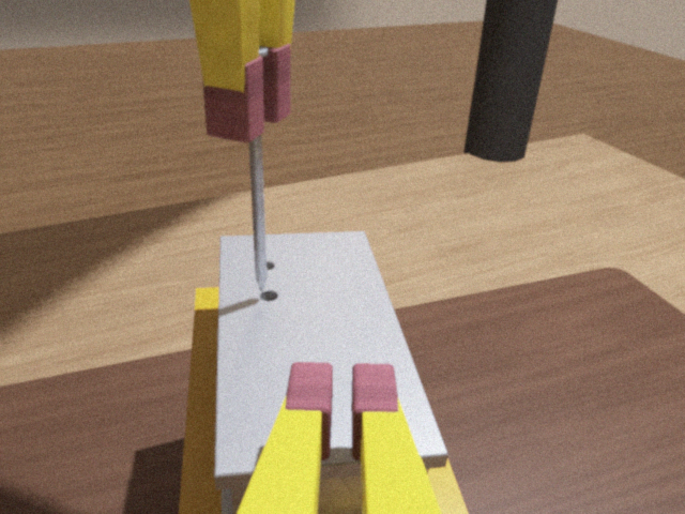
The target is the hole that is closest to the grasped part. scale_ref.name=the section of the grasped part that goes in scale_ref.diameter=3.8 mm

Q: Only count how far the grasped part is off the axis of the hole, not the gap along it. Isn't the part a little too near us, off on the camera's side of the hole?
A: Yes

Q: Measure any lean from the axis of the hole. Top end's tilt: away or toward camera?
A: toward

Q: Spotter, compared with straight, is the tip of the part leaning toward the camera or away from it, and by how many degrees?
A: Away from the camera, 1.6°

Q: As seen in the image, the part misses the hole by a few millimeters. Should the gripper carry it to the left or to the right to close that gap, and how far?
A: To the right, 2 mm

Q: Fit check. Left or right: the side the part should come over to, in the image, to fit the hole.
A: Right
